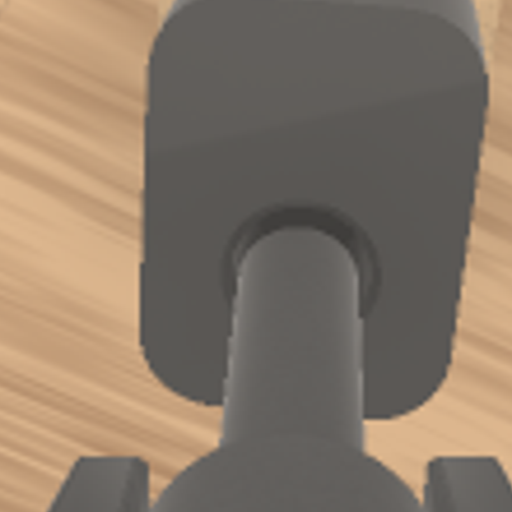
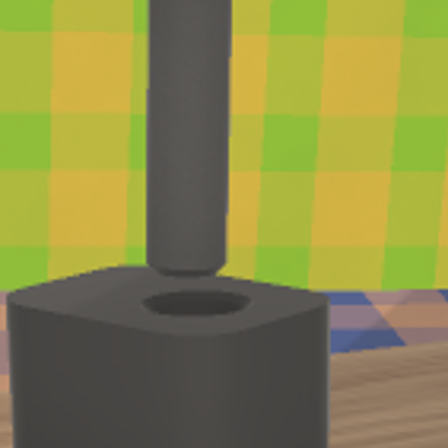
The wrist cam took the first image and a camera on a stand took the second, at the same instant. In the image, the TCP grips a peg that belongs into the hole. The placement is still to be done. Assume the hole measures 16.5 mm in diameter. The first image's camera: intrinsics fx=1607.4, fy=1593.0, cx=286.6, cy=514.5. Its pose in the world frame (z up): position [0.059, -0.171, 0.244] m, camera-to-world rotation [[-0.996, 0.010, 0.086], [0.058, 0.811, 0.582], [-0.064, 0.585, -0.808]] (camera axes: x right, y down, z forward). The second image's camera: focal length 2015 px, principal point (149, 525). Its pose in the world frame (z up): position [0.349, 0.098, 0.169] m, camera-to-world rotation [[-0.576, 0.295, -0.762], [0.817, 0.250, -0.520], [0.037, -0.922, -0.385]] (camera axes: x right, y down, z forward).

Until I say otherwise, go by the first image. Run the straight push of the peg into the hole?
Not yet. Tilt the peg's tail end 2.3° to the left, pivoting on its tip. Move the peg 2.0 mm further from the camera. Then guide it straight in.
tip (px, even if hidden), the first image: (298, 277)
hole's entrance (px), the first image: (300, 276)
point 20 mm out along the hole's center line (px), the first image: (291, 347)
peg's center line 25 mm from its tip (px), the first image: (294, 374)
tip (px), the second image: (186, 271)
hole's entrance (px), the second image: (196, 303)
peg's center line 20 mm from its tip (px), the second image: (187, 152)
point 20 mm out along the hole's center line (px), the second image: (194, 185)
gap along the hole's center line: 5.2 mm
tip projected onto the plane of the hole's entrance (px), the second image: (186, 301)
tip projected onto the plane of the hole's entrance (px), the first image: (300, 260)

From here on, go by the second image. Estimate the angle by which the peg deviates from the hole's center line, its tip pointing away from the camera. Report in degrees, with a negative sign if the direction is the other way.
-1.3
